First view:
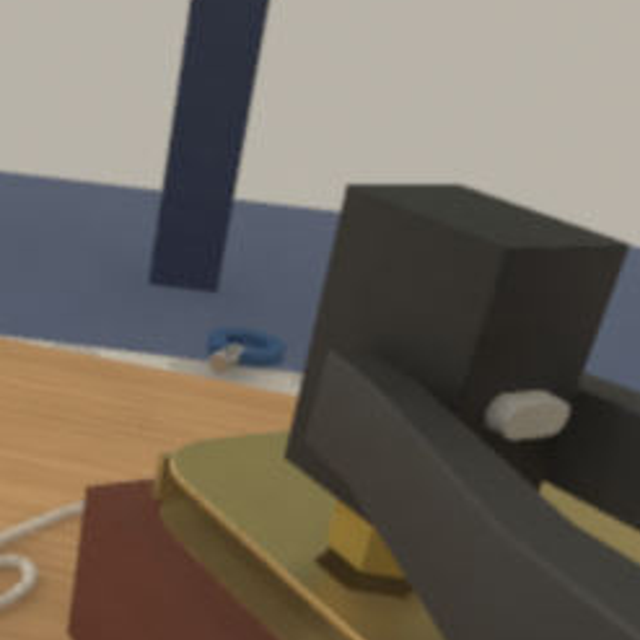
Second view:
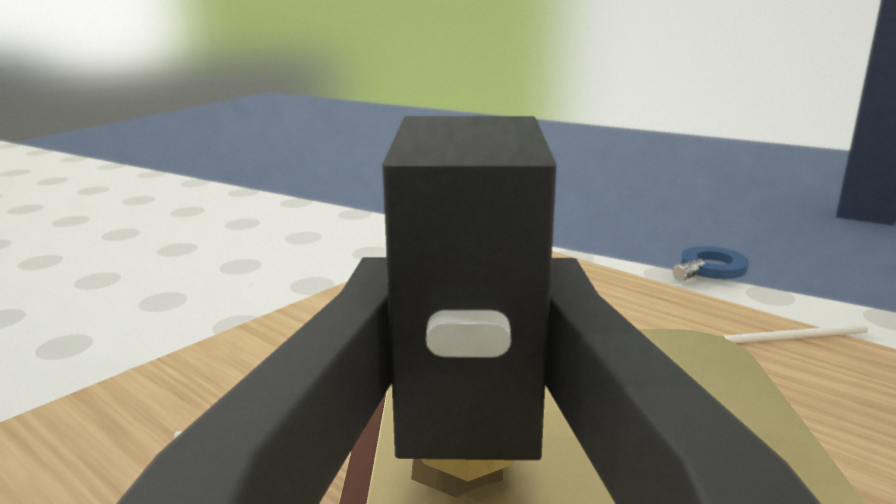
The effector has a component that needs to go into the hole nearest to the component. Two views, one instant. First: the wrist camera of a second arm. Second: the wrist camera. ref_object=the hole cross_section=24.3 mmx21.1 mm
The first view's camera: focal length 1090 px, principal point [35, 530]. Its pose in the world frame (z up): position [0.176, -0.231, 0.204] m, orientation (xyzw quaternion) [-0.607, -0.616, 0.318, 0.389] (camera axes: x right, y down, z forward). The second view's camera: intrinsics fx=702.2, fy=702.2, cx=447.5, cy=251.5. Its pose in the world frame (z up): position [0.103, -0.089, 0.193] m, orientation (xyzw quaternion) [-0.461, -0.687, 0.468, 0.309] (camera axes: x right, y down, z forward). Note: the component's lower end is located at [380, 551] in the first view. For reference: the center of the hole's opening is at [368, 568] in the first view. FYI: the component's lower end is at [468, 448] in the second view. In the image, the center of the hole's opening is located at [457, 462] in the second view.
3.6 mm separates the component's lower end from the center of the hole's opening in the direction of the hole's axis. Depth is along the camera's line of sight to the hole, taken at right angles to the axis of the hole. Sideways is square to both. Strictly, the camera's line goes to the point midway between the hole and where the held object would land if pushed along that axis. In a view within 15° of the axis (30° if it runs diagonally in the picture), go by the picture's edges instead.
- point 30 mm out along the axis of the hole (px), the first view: [405, 444]
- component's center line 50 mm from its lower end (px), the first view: [445, 332]
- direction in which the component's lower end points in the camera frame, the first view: [-0.09, 0.86, 0.50]
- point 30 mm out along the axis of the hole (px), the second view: [457, 349]
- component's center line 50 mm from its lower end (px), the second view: [468, 248]
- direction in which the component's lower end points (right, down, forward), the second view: [0.01, 0.93, 0.37]
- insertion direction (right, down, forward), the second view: [0.01, 0.93, 0.37]
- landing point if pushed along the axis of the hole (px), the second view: [467, 461]
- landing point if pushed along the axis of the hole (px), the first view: [376, 565]
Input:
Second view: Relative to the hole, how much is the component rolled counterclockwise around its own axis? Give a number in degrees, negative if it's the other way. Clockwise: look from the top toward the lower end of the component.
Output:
-0.6
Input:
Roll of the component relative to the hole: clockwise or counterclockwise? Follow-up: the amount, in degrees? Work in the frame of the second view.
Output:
clockwise, 0.6°
